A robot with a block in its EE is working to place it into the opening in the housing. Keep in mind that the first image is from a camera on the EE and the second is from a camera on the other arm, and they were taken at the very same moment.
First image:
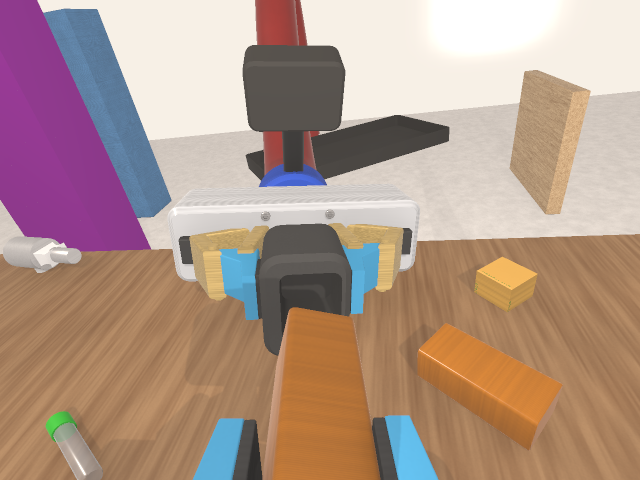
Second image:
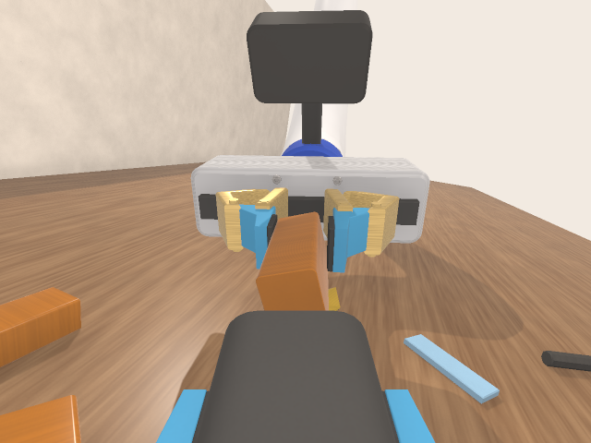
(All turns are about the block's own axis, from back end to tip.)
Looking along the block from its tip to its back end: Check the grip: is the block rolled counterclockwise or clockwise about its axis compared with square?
counterclockwise
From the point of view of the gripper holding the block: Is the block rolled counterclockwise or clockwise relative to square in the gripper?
clockwise
